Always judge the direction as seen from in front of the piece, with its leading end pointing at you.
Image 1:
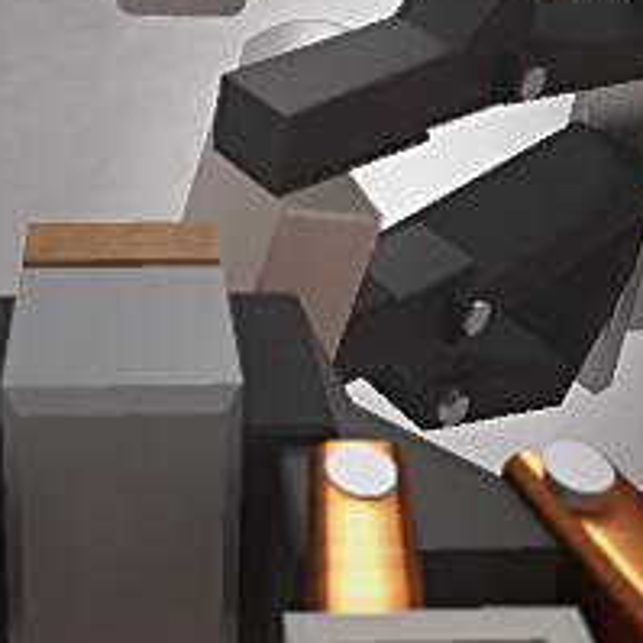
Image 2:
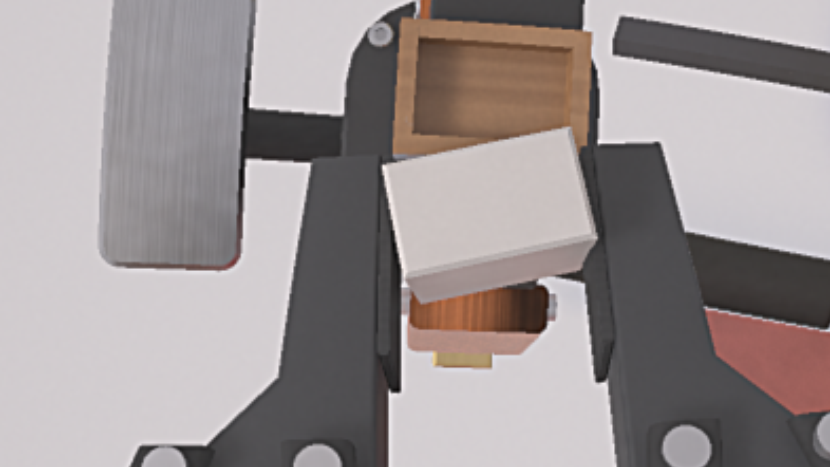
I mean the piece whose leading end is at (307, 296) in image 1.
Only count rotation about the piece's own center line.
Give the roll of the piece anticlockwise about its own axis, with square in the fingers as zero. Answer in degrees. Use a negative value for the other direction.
-9

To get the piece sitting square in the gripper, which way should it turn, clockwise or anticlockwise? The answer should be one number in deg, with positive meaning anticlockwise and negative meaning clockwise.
9

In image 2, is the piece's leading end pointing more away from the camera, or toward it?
Away
